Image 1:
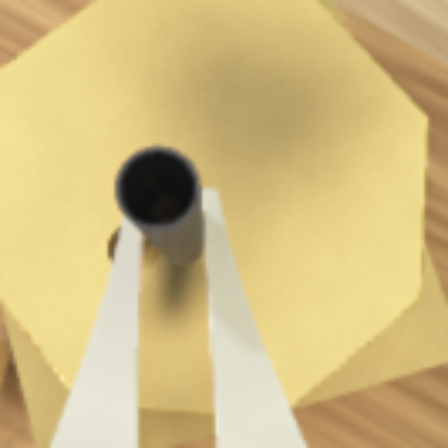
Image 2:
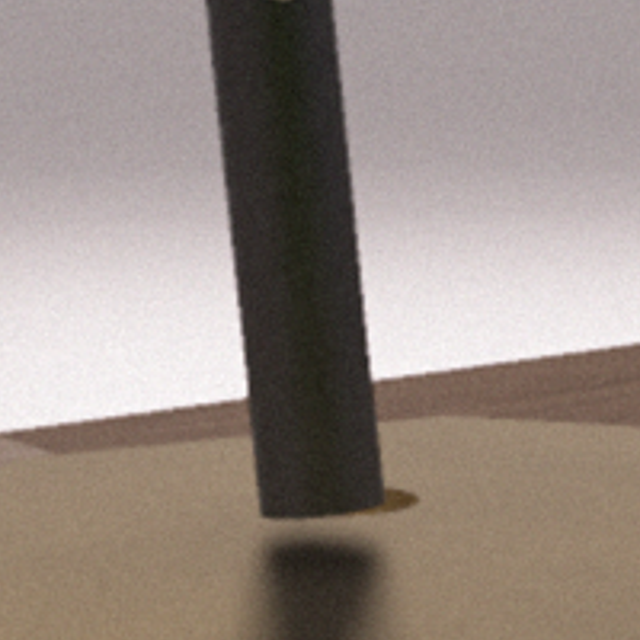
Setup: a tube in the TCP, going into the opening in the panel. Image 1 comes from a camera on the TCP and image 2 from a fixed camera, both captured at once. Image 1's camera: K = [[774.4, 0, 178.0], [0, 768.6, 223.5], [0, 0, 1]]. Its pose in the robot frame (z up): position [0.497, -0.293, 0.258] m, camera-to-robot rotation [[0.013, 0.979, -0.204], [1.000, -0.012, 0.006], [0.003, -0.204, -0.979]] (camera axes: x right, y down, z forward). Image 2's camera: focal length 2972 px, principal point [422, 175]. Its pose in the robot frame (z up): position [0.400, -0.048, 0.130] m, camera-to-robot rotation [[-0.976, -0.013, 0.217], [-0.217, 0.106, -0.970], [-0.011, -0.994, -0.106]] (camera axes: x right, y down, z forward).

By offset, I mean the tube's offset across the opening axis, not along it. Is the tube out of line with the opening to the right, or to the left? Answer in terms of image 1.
right
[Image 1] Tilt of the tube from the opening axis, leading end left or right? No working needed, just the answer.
right
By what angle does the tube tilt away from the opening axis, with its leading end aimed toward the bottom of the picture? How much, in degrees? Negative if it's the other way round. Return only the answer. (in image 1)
-6
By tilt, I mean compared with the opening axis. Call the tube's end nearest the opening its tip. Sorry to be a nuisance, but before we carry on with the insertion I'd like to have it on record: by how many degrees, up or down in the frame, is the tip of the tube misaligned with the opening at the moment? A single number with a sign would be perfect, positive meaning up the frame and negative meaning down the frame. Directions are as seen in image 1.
+6°
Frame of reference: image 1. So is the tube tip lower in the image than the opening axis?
no
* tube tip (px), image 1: [182, 243]
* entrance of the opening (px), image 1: [133, 248]
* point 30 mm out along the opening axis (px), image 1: [125, 223]
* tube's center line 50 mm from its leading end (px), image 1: [172, 222]
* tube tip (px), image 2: [322, 508]
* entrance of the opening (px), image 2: [347, 500]
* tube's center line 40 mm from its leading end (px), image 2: [273, 45]
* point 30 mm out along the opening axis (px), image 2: [343, 169]
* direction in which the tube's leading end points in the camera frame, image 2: [0.10, 0.99, 0.04]
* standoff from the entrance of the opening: 1.9 mm
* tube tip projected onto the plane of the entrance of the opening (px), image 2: [323, 530]
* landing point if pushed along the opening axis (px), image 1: [182, 244]
